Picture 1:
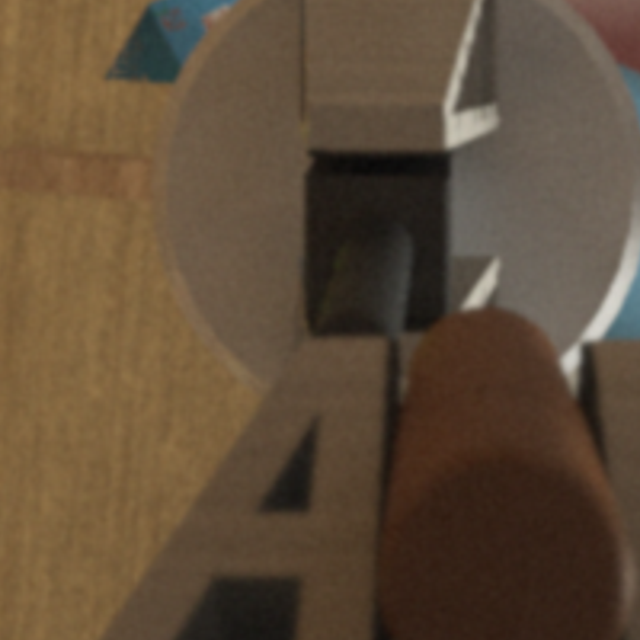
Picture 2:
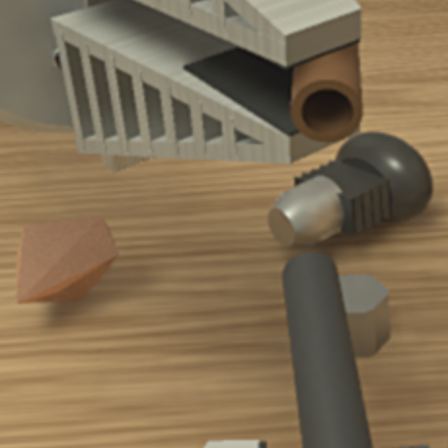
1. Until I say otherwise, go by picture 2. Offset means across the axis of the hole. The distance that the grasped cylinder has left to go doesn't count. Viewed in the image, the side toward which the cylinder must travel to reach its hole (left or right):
Right
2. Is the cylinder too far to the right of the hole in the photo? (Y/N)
N
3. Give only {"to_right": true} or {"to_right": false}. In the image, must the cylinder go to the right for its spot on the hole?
{"to_right": true}
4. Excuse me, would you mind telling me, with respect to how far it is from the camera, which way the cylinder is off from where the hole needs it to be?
Too far from the camera
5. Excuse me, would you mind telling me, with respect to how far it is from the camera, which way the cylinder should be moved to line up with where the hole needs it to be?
Nearer the camera
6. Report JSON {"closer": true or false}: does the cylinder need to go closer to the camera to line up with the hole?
{"closer": true}
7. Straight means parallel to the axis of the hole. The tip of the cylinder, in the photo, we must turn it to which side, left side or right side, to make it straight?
right
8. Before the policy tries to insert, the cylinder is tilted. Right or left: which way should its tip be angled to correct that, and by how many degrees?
Right, 7 degrees
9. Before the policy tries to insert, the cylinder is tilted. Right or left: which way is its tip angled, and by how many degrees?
Left, 7 degrees
